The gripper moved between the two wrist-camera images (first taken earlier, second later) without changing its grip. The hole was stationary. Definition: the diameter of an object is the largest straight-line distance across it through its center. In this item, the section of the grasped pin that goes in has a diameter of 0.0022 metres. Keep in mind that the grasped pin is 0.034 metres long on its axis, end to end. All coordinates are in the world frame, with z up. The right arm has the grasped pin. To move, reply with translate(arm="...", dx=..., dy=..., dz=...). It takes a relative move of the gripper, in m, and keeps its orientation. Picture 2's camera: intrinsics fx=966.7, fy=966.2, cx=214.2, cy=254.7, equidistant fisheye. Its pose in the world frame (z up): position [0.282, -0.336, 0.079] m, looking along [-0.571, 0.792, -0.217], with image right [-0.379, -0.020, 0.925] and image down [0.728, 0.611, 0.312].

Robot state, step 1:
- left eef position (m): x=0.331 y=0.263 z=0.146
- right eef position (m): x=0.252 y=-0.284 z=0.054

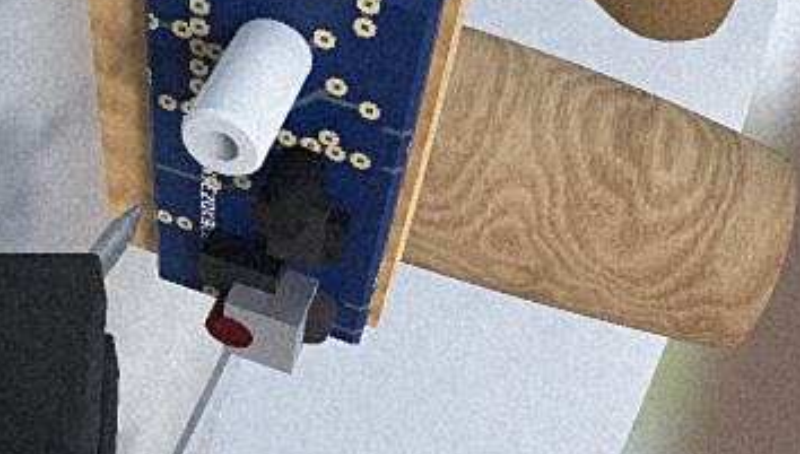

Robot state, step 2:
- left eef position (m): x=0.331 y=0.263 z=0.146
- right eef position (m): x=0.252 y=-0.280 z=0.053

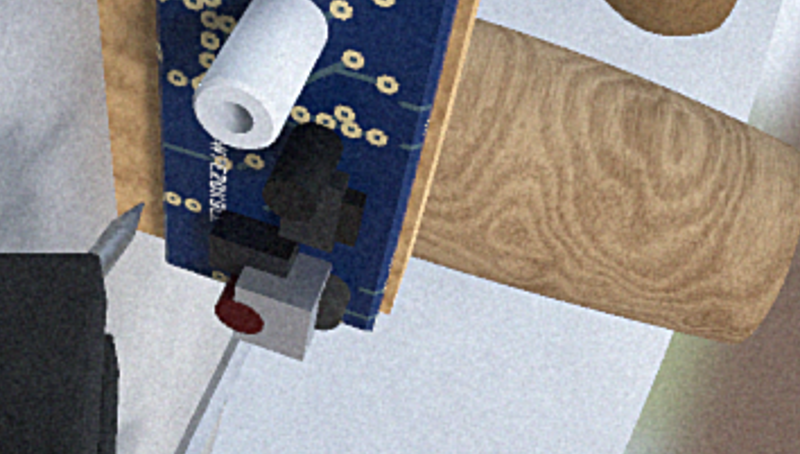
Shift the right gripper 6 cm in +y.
translate(arm="right", dx=0.000, dy=0.060, dz=0.000)
